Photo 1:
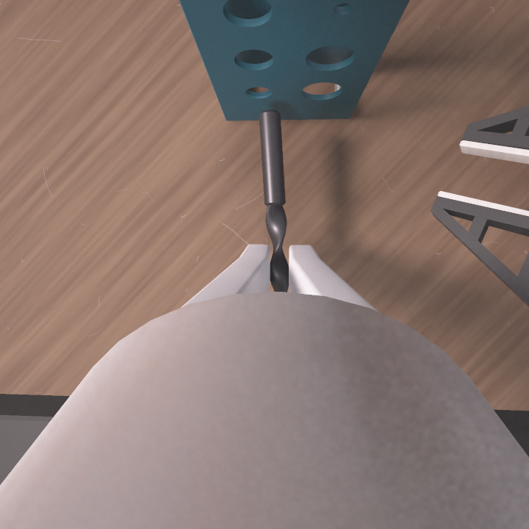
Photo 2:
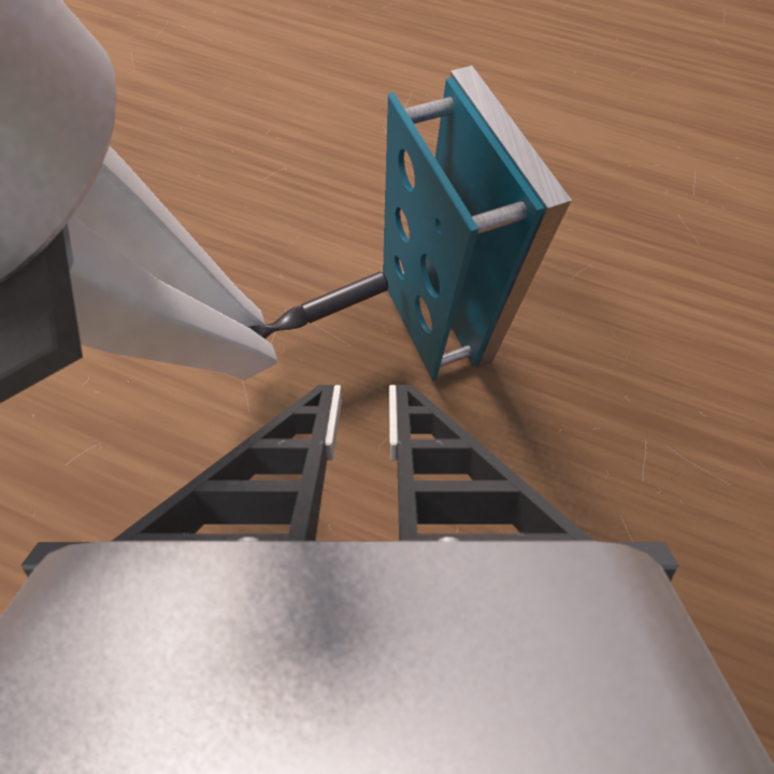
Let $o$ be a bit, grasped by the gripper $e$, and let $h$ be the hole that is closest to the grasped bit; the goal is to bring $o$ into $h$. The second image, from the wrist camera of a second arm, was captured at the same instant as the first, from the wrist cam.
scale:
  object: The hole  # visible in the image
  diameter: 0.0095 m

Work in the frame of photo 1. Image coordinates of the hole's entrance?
[258, 93]
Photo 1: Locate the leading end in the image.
[269, 112]
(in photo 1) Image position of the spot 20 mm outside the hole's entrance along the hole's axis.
[258, 143]
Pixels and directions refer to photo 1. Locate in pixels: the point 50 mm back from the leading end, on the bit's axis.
[277, 239]
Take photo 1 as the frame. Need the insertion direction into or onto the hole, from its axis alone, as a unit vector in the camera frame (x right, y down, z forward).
[0.00, -1.00, -0.02]
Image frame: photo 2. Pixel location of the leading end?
[385, 280]
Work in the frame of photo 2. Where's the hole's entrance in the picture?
[398, 267]
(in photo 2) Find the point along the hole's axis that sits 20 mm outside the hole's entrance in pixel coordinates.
[354, 281]
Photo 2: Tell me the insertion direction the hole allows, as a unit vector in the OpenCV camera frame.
[0.92, -0.34, 0.18]
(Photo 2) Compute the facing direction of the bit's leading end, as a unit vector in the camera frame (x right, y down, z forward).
[0.90, -0.41, 0.15]
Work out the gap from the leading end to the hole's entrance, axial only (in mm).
8.1 mm
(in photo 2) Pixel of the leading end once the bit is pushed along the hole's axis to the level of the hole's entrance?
[403, 274]
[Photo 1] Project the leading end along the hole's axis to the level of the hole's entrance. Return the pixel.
[269, 92]
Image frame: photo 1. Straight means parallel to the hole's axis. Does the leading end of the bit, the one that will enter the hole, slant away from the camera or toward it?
toward
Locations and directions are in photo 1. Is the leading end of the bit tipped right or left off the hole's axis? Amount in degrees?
Left, 4 degrees
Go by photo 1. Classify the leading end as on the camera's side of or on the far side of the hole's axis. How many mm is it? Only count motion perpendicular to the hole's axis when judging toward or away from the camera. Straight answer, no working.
Camera's side, 0.8 mm
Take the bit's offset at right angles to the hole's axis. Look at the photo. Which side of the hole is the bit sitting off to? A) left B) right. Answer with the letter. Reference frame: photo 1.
B
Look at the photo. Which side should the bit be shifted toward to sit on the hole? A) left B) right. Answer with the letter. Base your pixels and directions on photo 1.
A
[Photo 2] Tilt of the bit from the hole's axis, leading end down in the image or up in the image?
Up
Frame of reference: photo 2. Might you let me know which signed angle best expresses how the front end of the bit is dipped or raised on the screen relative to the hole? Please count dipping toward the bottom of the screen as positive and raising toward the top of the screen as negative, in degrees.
-5°
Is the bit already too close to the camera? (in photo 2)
Yes
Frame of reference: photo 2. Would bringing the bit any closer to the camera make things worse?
Yes
